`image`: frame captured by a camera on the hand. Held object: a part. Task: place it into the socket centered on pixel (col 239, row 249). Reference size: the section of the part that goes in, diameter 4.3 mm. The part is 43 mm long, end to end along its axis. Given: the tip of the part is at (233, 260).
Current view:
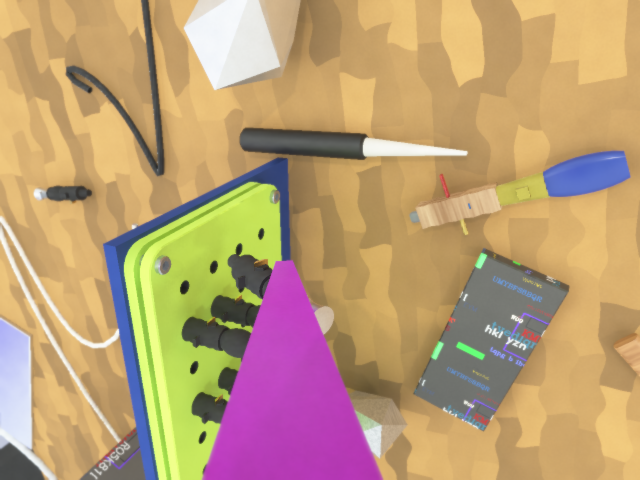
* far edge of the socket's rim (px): (242, 250)
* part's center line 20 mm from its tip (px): (269, 286)
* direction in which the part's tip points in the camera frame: [-0.62, -0.33, 0.71]
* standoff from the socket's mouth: 21.7 mm
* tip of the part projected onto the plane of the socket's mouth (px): (176, 248)
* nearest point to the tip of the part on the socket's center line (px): (288, 259)
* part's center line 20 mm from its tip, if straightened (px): (291, 273)
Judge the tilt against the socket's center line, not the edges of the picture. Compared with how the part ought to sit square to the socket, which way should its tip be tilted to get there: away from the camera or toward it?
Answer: Toward it
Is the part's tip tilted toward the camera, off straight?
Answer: No.
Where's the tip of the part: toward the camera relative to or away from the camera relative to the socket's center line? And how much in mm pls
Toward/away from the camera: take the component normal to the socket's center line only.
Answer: 38.0 mm toward
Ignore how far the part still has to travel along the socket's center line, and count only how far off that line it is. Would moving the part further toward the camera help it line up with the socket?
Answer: No
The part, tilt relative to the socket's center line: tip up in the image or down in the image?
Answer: up
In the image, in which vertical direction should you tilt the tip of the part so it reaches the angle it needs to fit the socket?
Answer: Down
